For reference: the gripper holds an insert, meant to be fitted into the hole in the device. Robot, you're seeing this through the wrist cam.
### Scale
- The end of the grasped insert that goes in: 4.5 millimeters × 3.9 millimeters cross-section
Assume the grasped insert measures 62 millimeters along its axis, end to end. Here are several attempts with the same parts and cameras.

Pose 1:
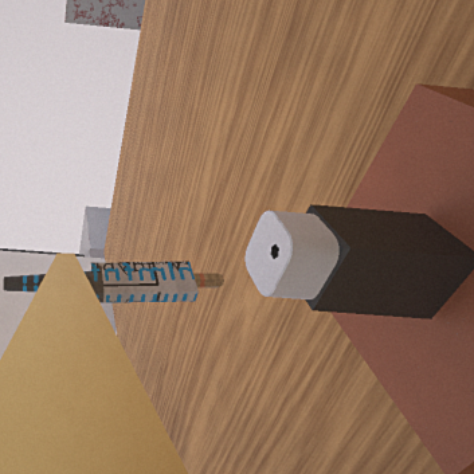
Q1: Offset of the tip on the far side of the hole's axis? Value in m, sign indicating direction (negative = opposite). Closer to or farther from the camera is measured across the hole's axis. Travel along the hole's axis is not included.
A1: -0.013

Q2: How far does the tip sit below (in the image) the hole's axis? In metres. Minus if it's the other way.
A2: +0.010

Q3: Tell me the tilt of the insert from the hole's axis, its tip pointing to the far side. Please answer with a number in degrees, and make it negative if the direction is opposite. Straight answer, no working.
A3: -4
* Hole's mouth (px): (274, 251)

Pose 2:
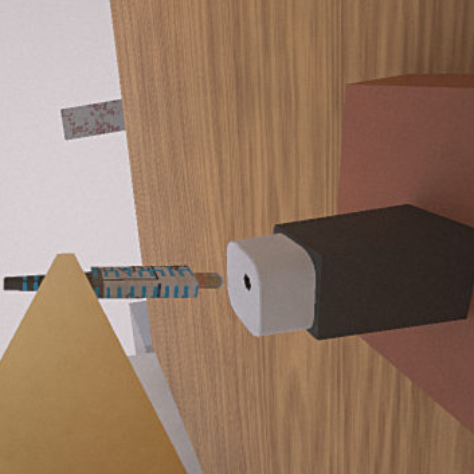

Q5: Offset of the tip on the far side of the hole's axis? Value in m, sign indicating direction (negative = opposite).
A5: -0.001

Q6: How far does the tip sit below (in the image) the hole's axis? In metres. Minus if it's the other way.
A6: -0.002

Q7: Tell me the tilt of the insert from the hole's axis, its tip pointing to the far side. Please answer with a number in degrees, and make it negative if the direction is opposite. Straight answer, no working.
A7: +3
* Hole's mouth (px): (247, 282)
